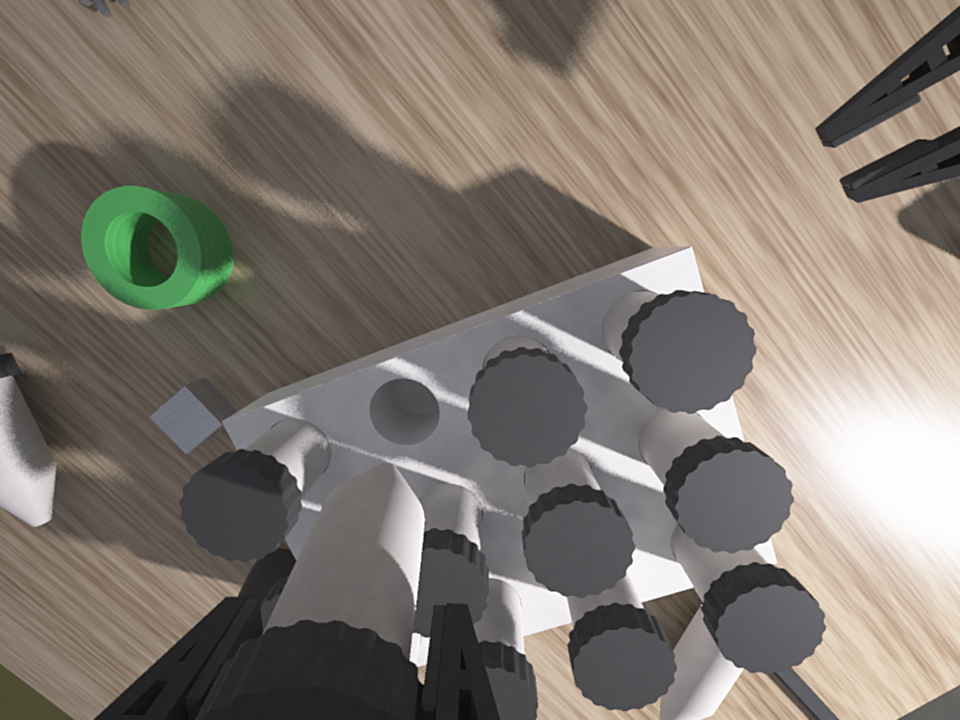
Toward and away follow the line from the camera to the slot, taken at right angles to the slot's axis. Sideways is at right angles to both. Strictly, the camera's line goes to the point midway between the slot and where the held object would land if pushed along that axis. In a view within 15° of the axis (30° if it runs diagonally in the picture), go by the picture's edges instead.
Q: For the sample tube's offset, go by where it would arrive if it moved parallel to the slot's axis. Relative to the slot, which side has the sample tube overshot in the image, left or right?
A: Right
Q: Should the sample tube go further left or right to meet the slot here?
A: left
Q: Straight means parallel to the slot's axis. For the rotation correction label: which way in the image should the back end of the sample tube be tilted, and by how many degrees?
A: Left, 6°
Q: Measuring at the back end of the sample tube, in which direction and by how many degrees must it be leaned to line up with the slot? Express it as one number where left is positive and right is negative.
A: +6°
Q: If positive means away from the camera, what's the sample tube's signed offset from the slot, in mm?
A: +4.8 mm
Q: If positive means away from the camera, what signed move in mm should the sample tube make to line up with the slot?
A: -4.8 mm
